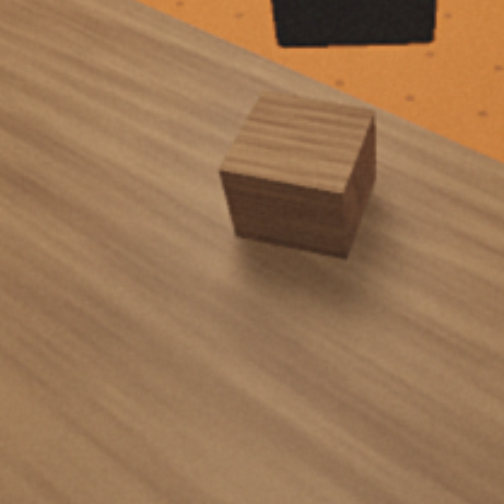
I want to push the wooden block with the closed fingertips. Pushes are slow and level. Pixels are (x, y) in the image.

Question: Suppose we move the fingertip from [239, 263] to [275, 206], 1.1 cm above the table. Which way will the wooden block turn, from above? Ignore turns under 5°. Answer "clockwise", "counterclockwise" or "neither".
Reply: clockwise
